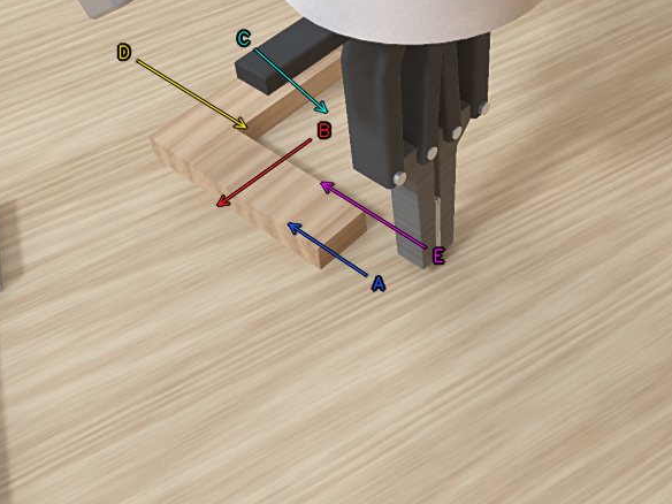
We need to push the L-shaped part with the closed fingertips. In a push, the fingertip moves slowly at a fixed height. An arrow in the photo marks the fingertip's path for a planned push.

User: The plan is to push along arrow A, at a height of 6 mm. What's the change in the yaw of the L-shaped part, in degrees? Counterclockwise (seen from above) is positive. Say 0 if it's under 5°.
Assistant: -6
